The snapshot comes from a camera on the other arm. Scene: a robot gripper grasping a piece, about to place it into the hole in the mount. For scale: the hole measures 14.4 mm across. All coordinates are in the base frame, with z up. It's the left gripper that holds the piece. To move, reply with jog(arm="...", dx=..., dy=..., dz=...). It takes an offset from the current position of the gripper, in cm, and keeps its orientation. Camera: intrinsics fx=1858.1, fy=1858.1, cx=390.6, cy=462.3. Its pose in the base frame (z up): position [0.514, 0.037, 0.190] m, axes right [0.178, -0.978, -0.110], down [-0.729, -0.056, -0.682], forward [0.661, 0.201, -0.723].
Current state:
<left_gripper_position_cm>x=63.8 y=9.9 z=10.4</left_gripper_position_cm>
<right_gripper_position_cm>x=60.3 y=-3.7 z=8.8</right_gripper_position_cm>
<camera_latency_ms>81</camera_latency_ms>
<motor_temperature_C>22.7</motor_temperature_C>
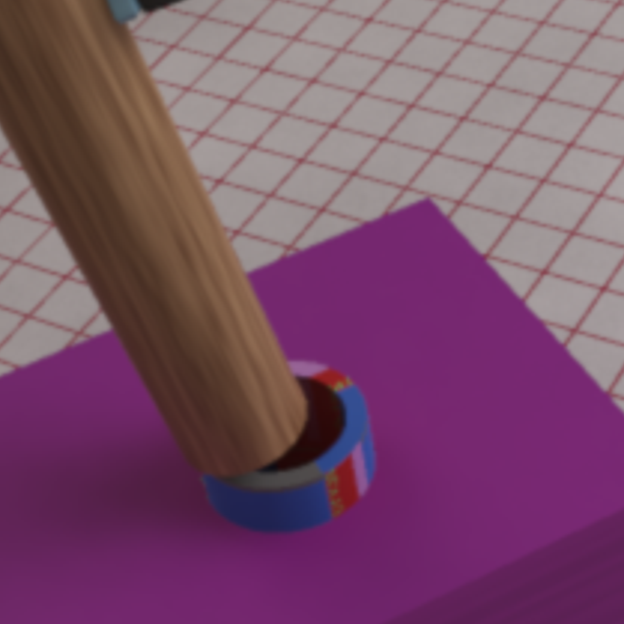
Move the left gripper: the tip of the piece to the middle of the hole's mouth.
jog(arm="left", dx=0.2, dy=-0.3, dz=-0.1)
